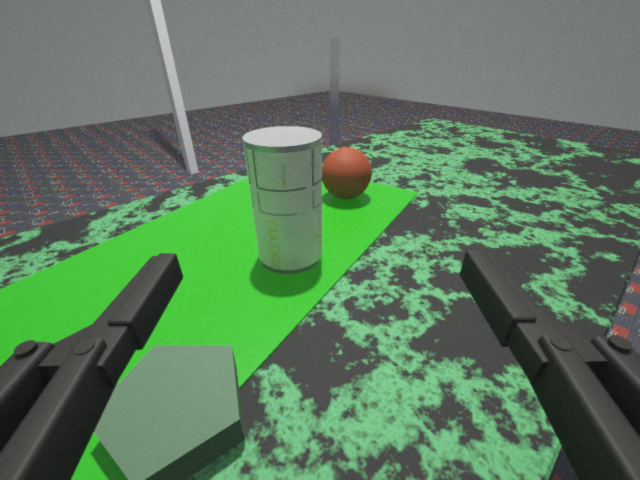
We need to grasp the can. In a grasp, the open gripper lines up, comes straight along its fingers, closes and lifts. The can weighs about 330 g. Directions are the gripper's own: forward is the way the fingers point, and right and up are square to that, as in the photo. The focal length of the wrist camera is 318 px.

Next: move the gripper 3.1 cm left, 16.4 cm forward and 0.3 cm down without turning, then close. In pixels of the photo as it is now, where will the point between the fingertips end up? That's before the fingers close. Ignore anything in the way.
(282, 148)

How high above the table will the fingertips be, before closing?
11.4 cm

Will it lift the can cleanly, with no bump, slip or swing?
Yes

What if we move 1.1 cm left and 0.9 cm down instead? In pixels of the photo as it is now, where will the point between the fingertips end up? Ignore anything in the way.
(294, 282)
